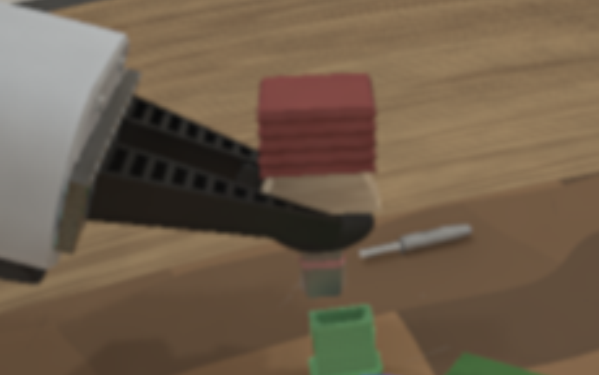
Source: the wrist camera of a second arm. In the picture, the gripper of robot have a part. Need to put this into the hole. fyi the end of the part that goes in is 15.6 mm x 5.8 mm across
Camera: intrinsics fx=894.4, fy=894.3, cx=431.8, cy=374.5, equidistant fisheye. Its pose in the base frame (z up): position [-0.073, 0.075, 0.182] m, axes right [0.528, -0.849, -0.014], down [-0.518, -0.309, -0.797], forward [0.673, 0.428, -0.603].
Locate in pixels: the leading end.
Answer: (323, 292)
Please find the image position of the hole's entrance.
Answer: (341, 316)
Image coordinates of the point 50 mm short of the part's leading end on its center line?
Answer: (318, 160)
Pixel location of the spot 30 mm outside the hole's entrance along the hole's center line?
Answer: (334, 235)
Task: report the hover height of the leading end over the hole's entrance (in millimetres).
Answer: 4.5 mm
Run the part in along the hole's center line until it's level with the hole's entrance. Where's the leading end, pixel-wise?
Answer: (325, 304)
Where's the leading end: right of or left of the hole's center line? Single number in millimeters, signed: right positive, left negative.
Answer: -4.9
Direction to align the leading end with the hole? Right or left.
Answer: right
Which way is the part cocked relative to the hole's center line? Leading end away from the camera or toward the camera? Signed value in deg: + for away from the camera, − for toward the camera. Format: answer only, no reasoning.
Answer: 6
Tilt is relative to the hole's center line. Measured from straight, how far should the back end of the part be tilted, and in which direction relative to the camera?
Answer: 6°, away from the camera
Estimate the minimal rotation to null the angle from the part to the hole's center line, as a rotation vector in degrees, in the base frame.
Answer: [-6, 3, 0]
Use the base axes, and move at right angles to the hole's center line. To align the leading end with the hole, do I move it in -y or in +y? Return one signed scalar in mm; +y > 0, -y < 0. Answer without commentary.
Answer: -9.2
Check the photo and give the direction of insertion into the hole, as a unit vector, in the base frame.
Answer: [0.00, 0.00, -1.00]
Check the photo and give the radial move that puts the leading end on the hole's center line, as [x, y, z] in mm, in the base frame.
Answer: [-3.3, -9.2, 0.0]
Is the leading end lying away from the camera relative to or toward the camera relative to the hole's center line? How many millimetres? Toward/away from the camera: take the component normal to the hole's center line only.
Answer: away, 8.5 mm
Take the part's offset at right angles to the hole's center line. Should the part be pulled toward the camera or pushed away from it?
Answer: pulled
